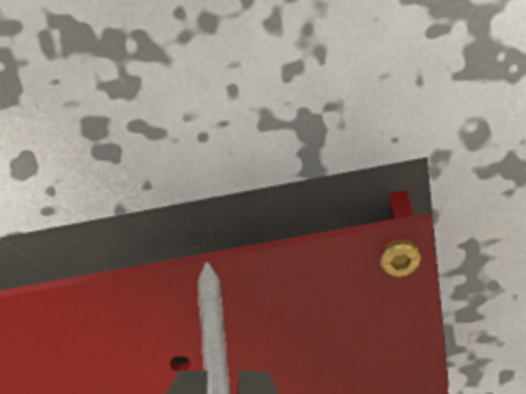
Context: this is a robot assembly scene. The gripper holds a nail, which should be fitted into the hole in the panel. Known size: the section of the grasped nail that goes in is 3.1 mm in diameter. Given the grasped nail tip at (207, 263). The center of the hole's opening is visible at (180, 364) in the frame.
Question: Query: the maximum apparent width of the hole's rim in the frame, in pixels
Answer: 22
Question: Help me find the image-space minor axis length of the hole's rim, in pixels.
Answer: 17
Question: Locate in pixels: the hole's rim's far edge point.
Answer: (180, 372)
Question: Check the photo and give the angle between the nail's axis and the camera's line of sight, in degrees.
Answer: 35
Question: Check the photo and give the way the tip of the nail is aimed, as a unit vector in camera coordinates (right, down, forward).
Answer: [-0.04, -0.64, 0.77]
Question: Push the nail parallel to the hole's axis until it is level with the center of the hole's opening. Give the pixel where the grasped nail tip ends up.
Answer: (207, 218)
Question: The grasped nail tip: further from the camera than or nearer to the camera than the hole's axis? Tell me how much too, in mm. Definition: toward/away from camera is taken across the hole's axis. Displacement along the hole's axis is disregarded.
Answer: 28.9 mm nearer
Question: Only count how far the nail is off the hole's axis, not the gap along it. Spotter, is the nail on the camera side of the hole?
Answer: Yes
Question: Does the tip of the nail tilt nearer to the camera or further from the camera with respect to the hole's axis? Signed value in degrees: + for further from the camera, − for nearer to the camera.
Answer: 0
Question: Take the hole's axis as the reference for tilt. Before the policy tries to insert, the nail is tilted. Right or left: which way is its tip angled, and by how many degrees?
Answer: Left, 3 degrees
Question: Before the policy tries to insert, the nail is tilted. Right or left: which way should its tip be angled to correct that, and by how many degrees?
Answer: Right, 3 degrees
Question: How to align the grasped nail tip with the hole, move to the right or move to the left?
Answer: Left
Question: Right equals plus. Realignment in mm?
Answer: -3.9 mm
